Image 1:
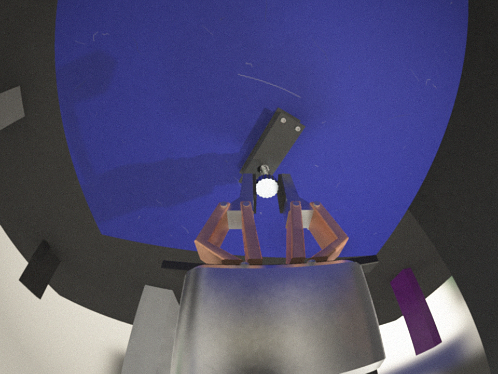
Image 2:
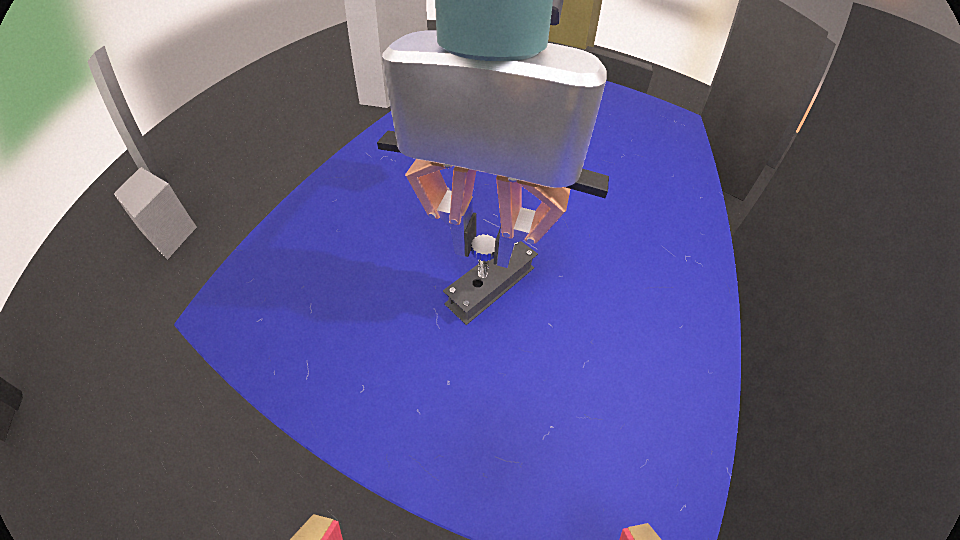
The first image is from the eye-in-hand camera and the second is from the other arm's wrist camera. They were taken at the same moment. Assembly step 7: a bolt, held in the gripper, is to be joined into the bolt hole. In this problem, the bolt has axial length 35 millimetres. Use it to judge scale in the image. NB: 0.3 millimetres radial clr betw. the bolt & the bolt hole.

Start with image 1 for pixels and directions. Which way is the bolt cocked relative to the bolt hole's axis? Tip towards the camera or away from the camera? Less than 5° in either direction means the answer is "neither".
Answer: neither

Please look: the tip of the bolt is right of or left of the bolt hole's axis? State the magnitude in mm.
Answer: Right, 3 mm

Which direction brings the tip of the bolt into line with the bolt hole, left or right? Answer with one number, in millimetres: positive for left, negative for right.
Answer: 3

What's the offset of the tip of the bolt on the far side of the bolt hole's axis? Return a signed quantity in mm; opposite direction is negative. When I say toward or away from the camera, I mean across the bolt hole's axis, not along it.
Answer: -5

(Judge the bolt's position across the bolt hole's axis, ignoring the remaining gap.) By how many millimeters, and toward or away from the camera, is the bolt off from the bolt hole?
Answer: 5 mm toward the camera.

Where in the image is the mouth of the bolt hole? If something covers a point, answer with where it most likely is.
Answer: (261,169)

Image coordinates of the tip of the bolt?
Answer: (264,168)

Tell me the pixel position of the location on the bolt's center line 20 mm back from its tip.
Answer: (265,178)

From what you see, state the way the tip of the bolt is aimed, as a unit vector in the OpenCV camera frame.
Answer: [0.01, -0.56, 0.83]

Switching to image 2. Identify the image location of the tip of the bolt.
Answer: (482,274)

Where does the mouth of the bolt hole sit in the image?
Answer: (477,283)

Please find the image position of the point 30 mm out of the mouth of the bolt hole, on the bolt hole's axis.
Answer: (478,259)

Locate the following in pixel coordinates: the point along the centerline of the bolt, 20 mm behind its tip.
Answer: (483,257)

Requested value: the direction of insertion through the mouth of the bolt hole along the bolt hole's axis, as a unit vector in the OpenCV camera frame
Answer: [-0.03, 0.60, 0.80]

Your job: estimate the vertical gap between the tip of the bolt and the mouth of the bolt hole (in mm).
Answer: 7 mm

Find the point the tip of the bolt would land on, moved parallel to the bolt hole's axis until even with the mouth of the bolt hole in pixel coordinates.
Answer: (482,279)

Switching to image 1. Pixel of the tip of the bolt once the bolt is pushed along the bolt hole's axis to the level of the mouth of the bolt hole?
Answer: (264,164)
